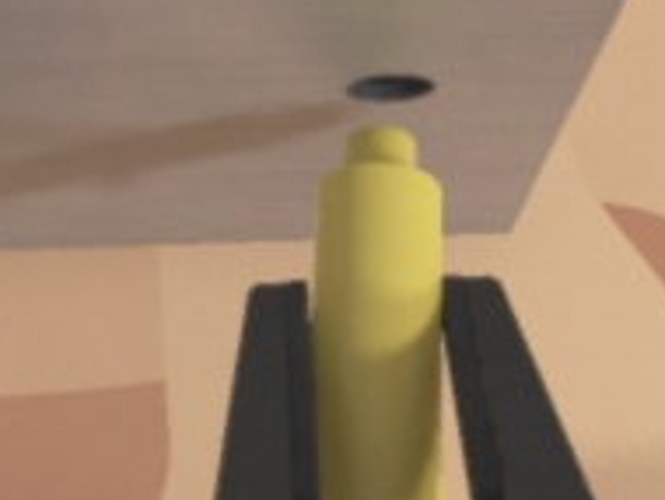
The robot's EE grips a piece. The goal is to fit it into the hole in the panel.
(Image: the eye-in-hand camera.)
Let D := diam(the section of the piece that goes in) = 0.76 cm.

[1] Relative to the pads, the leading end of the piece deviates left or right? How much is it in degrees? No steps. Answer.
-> Right, 4°

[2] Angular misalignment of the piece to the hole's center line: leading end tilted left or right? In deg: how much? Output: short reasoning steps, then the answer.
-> Leading end at (379, 141)
30 mm back along its center line: (375, 425)
If it were straight, that would be at (396, 438)
The difference has a component of 19.7 px left
At about 10.25 px/mm, that's 19.7 / 10.25 = 1.9 mm
Its rear end leans asin(1.9 / 30) = 4° that way, so its leading end points right
Final answer: Right, 4°

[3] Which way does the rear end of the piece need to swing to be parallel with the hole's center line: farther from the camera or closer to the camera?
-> Farther

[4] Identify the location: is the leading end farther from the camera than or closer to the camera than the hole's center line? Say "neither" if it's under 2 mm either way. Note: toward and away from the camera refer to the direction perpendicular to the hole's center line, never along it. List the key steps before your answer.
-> Leading end at (379, 141), hole at (390, 89)
Gap along the axis ≈ 4.3 mm
Pushed straight in, it lands at (376, 102)
Its miss has a component of 12.9 px farther from the camera
Scale that way ≈ 2.79 px/mm
Offset = 12.9 / 2.79 = 4.6 mm
Final answer: Farther

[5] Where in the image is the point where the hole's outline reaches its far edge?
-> (390, 101)

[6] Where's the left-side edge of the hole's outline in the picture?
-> (348, 91)

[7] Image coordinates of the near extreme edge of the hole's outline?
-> (389, 76)

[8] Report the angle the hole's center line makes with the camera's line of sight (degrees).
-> 73°

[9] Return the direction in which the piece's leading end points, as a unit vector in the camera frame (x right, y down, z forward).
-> [0.04, -0.79, 0.61]
